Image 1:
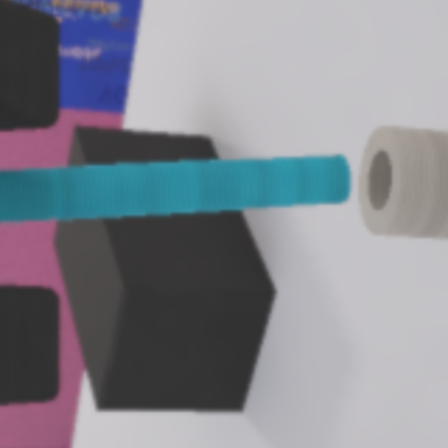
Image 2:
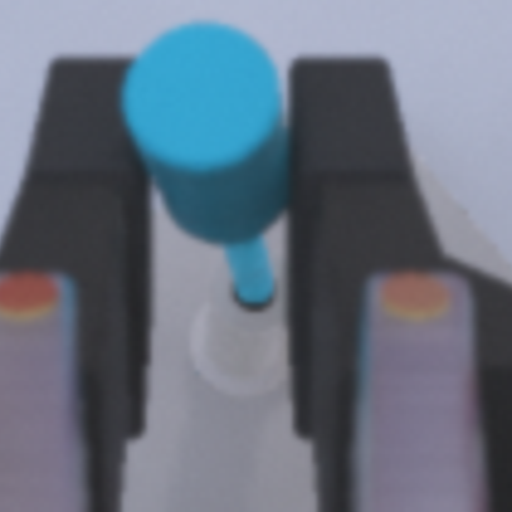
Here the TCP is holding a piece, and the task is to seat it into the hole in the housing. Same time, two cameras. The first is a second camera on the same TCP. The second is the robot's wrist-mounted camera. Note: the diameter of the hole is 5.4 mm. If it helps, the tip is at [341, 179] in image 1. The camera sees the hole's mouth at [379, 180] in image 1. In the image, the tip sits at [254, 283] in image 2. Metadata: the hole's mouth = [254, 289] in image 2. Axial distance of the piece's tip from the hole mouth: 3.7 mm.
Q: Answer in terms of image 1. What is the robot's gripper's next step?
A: Swing the piece's back end 6° toward the top of the picture, pivoting on its tip. Then push it straight in.
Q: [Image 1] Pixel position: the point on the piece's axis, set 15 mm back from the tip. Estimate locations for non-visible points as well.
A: [179, 187]
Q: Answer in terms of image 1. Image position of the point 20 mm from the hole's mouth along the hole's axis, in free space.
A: [163, 164]
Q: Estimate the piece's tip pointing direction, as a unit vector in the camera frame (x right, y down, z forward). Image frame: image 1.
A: [0.93, -0.08, 0.36]
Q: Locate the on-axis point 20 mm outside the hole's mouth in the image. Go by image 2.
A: [264, 244]
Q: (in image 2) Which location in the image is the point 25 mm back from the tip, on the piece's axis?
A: [238, 225]
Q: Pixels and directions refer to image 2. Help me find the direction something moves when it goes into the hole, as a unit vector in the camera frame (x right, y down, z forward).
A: [-0.03, 0.36, 0.93]
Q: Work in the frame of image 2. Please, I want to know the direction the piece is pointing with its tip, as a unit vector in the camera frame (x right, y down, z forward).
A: [0.08, 0.35, 0.93]
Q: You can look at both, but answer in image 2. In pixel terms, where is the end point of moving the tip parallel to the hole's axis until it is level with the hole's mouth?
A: [253, 291]
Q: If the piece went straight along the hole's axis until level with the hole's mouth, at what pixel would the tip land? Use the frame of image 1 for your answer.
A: [380, 181]
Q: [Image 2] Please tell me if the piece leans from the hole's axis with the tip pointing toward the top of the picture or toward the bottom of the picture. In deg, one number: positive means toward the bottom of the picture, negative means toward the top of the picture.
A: 0
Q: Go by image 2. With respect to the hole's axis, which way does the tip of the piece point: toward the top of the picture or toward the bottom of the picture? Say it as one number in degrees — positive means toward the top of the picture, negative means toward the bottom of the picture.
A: 0
